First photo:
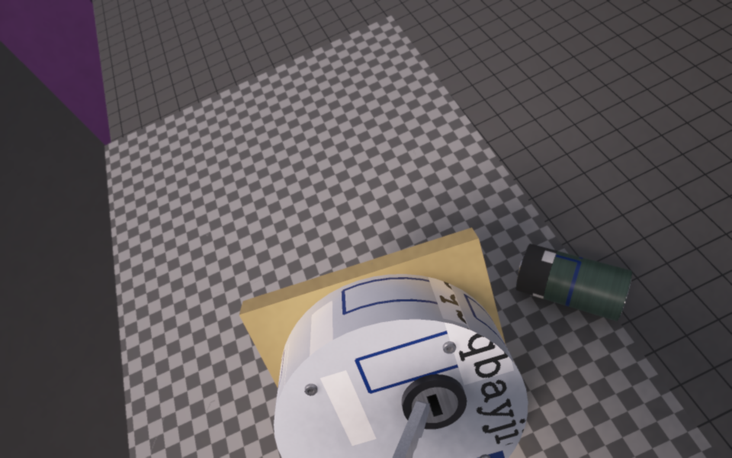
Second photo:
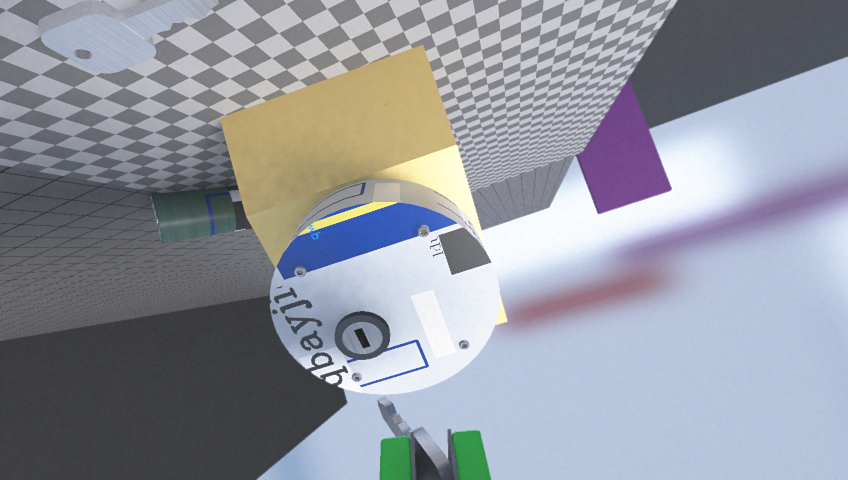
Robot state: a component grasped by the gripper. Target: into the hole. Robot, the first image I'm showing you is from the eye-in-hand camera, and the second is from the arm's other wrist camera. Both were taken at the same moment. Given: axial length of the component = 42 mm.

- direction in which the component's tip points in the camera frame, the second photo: [-0.52, -0.27, 0.81]
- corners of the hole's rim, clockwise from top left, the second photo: (353, 330), (361, 327), (370, 346), (363, 348)
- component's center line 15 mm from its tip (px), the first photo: (406, 450)

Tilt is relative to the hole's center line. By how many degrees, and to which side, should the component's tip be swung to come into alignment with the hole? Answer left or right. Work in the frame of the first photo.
28 degrees, left

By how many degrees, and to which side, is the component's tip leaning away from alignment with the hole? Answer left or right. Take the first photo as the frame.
28 degrees, right
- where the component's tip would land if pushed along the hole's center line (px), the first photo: (415, 367)
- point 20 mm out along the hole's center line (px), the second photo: (357, 378)
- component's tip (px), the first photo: (424, 405)

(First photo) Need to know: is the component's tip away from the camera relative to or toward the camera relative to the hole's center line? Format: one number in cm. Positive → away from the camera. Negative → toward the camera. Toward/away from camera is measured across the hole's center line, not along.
-1.65

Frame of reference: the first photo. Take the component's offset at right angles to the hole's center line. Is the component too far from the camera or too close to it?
Too close to the camera, by 16.5 mm.
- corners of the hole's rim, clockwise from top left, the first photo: (426, 396), (436, 393), (443, 414), (433, 416)
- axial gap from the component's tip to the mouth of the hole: 1.54 cm
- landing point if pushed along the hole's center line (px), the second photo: (382, 369)
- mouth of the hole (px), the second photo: (362, 338)
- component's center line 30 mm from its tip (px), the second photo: (426, 463)

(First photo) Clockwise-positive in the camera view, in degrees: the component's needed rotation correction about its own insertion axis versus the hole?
-15°

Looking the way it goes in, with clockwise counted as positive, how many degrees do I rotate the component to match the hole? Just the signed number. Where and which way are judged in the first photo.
-15
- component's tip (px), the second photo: (381, 401)
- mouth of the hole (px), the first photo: (434, 405)

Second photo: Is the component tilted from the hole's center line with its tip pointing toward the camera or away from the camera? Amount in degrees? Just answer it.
away, 10 degrees

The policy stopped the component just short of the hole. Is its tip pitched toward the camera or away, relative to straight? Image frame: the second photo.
Its tip is pitched away from the camera.
